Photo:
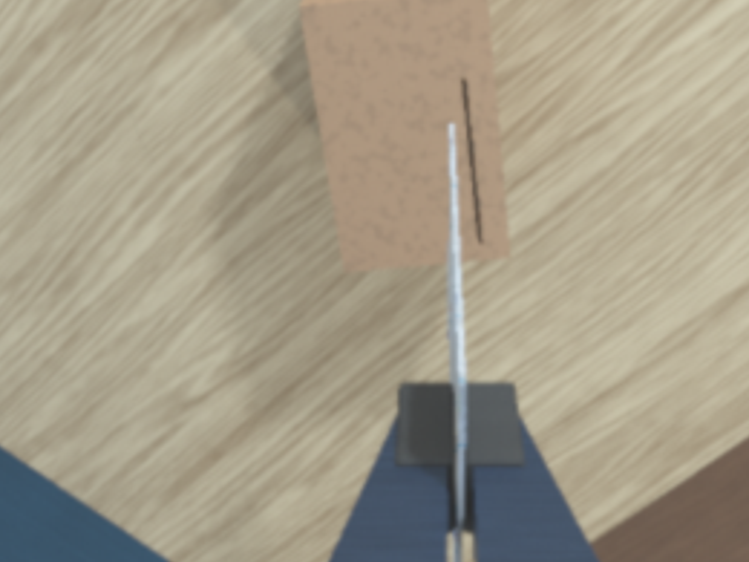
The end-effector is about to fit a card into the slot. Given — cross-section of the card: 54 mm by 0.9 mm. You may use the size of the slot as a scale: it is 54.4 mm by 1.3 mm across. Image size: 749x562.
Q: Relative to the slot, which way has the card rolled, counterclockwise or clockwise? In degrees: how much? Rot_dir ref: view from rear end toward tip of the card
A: 6° clockwise
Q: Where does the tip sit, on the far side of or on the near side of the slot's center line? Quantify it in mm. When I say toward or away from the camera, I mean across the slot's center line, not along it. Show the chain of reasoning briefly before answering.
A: Tip at [450, 222], slot at [472, 165]
Gap along the axis ≈ 37.8 mm
Pushed straight in, it lands at [448, 152]
Its miss has a component of 13.9 px to the near side
Scale that way ≈ 3.07 px/mm
Offset = 13.9 / 3.07 = 4.5 mm
=> 4.5 mm to the near side
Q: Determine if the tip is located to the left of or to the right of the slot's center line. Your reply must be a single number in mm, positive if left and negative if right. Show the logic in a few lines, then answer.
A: Tip at [450, 222], slot at [472, 165]
Gap along the axis ≈ 37.8 mm
Pushed straight in, it lands at [448, 152]
Its miss has a component of 23.0 px left
Scale that way ≈ 3.43 px/mm
Offset = 23.0 / 3.43 = 6.7 mm
=> +6.7
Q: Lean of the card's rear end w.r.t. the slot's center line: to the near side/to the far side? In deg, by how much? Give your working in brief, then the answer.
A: If it were straight, the card would be seen about 32° from end-on
It's seen about 32° from end-on
Its rear end leans 32 - 32 = 0°
=> 0°
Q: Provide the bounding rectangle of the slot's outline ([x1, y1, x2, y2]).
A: [461, 82, 482, 241]
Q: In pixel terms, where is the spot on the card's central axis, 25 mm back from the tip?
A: [452, 283]
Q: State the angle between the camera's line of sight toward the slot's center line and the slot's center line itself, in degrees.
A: 28
